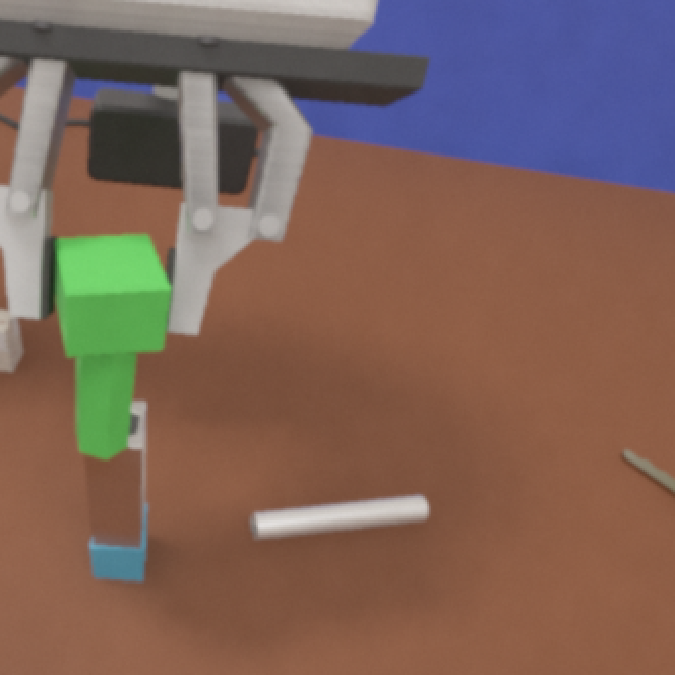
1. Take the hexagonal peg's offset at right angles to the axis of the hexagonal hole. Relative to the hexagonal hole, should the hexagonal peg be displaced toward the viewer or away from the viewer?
Away from the viewer

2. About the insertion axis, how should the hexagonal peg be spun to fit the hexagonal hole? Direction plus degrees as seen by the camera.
CW 16°

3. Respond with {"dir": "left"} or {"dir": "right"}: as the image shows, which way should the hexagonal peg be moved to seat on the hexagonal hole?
{"dir": "right"}

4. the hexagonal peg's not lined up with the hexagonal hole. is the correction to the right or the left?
to the right

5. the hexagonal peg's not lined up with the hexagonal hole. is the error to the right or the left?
to the left

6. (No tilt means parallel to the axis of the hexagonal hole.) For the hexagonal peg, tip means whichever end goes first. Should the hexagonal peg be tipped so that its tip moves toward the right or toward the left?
Its tip should move toward the right.

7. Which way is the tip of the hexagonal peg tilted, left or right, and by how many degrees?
Left, 5 degrees

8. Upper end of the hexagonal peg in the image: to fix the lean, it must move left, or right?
left
